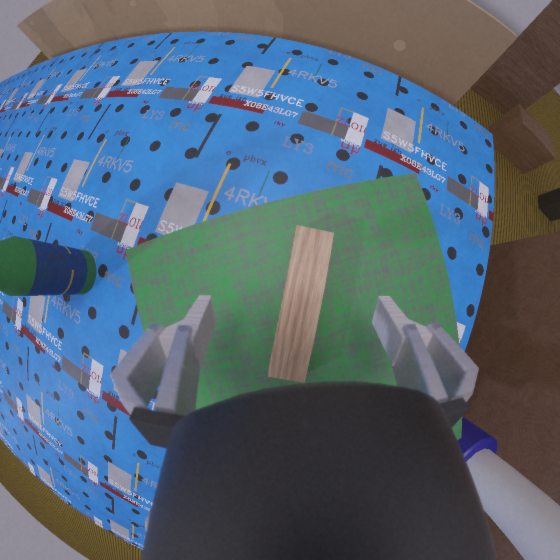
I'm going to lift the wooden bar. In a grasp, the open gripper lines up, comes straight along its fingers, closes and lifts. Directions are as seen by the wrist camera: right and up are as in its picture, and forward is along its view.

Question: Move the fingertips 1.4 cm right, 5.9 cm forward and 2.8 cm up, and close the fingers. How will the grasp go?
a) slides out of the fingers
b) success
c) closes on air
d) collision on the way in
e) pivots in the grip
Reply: b

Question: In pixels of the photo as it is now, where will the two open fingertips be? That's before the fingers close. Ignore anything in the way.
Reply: [250, 265] and [364, 266]

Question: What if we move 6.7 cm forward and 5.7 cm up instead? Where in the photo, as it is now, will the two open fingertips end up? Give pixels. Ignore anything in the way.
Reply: [235, 231] and [344, 232]

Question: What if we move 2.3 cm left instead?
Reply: [177, 308] and [337, 310]

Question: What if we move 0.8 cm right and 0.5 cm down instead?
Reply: [227, 318] and [386, 317]

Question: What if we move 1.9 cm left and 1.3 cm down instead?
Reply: [183, 331] and [343, 334]

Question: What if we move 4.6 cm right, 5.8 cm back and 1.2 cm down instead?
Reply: [308, 368] and [502, 344]

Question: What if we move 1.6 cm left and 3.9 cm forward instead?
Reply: [206, 303] and [334, 304]

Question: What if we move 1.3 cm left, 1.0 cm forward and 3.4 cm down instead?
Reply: [200, 360] and [347, 361]
